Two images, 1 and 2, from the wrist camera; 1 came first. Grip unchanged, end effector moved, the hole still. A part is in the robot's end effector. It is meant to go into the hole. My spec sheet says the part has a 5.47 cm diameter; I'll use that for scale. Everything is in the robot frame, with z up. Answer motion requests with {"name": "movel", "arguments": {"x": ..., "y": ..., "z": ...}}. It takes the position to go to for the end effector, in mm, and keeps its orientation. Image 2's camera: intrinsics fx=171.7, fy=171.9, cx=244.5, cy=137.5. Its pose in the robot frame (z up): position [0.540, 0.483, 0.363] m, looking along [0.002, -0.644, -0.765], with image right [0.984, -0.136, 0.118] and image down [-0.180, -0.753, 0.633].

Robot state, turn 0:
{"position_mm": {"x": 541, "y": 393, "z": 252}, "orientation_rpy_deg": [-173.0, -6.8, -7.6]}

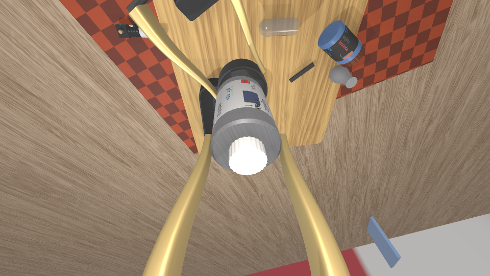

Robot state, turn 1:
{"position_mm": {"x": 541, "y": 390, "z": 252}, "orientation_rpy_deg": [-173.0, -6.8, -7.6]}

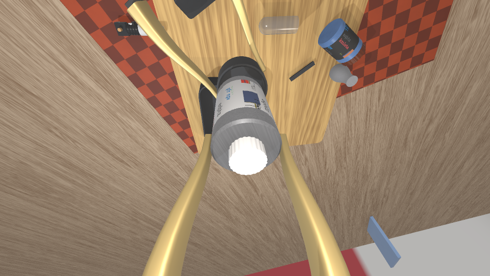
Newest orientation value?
[-173.0, -6.8, -7.6]
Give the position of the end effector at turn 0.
{"x": 541, "y": 393, "z": 252}
